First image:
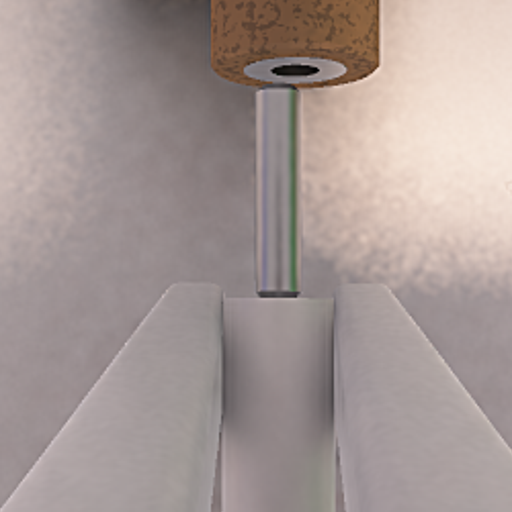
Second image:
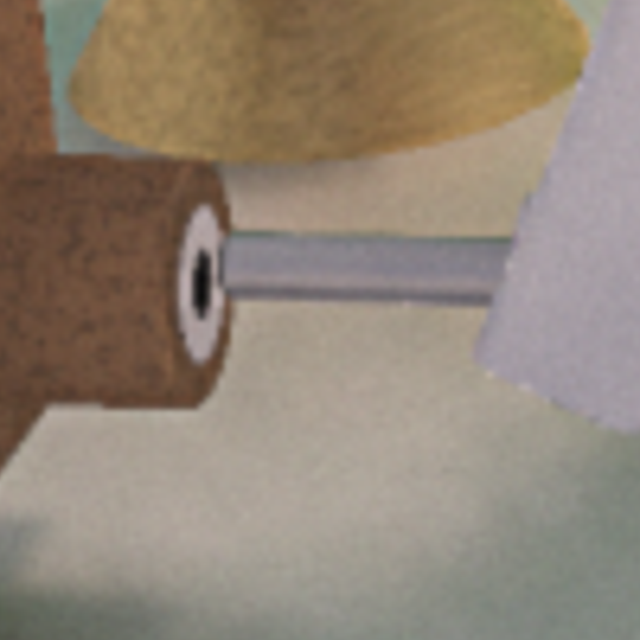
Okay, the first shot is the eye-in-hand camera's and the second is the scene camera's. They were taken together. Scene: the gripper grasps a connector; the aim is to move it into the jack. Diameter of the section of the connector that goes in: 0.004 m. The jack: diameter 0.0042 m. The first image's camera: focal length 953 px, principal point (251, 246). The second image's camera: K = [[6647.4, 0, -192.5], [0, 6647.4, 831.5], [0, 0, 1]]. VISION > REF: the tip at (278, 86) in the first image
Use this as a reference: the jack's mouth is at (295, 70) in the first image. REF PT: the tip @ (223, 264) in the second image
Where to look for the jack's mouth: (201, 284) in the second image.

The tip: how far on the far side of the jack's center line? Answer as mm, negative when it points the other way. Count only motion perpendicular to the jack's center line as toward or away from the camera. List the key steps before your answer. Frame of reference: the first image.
The first image: tip at (278, 86), jack at (295, 70)
The second image: tip at (223, 264), jack at (201, 284)
Let g be the gap along the axis, d the offset away from the first image's camera, and s the offset to the right in the first image
s ≈ -1.4 mm
In the first image it looks 1.4 mm out along the axis: 0.97 g + 0.25 d = 1.4
In the second image it looks -1.1 mm across the axis (down is positive): 0.92 d - 0.4 s = -1.1
Solving: g = 1.9 mm, d = -1.8 mm
=> -1.8

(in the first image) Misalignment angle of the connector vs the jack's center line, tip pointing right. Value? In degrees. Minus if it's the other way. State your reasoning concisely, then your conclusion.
Tip at (278, 86)
30 mm back along its center line: (278, 443)
If it were straight, that would be at (279, 443)
The difference has a component of 1.4 px left
At about 12.1 px/mm, that's 1.4 / 12.1 = 0.1 mm
Its back end leans asin(0.1 / 30) = 0° that way
=> 0

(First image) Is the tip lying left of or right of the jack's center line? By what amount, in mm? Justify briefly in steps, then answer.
Tip at (278, 86), jack at (295, 70)
Gap along the axis ≈ 1.9 mm
Pushed straight in, it lands at (278, 65)
Its miss has a component of 16.5 px left
Scale that way ≈ 11.66 px/mm
Offset = 16.5 / 11.66 = 1.4 mm
=> Left, 1.4 mm
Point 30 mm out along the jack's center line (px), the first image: (296, 418)
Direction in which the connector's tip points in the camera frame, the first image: [0.00, -1.00, 0.06]
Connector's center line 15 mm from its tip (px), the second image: (477, 272)
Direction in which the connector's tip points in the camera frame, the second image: [-0.94, -0.06, 0.34]
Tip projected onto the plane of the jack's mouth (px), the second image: (192, 264)

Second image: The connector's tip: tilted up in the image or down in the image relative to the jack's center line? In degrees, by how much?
0°
